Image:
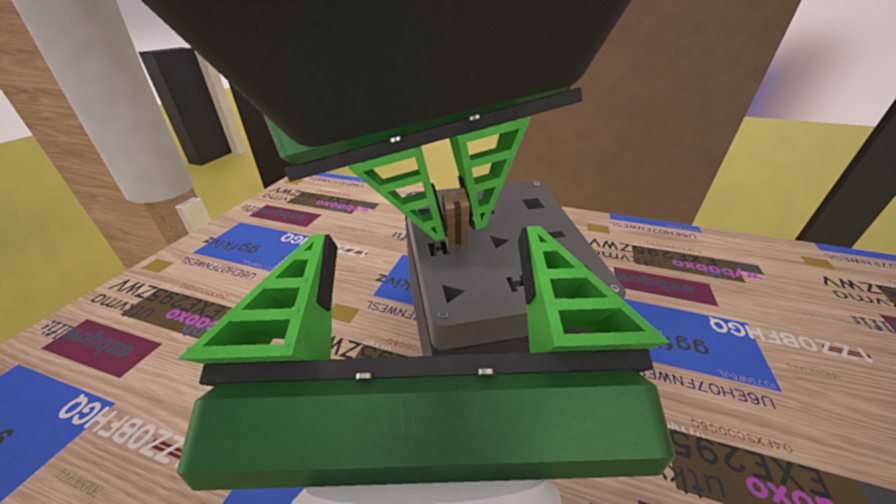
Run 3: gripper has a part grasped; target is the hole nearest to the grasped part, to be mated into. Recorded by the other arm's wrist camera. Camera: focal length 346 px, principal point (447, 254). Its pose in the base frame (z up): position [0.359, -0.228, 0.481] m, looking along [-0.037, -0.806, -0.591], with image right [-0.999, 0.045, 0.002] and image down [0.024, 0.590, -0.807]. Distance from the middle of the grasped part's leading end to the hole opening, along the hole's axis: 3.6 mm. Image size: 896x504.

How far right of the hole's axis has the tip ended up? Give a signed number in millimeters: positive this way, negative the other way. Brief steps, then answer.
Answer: Tip at (456, 242), hole at (438, 248)
Gap along the axis ≈ 3.6 mm
Pushed straight in, it lands at (455, 247)
Its miss has a component of 16.8 px right
Scale that way ≈ 1.86 px/mm
Offset = 16.8 / 1.86 = 9.0 mm
So: 9.0
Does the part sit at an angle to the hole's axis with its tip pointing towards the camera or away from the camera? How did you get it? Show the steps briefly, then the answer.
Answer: If it were straight, the part would be seen about 50° from end-on
It's seen about 34° from end-on
Its rear end leans 50 - 34 = 16° towards the camera, so its tip points away from the camera
So: away
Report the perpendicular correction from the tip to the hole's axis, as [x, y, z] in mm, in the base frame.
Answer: [9.1, 1.1, 0.0]
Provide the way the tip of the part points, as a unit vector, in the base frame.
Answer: [-0.05, -0.36, -0.93]
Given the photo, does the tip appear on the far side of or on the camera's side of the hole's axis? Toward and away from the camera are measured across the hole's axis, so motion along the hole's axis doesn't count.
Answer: far side
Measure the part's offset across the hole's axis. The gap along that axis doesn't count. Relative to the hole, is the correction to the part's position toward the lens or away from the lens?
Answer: Toward the lens
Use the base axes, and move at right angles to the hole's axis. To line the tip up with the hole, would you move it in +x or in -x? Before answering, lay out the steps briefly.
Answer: Move right ≈ -9.0 mm, along [-1.00, 0.06, -0.02]
Move away from the camera ≈ -1.6 mm, along [-0.06, -0.99, 0.11]
x: -9.0 × -1.0 + -1.6 × -0.06 = 9.1 mm
So: +x
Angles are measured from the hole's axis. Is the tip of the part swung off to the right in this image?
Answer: Yes.
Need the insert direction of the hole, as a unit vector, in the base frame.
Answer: [0.02, -0.11, -0.99]
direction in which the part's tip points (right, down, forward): [0.03, 0.53, 0.85]
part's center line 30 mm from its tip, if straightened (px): (458, 193)
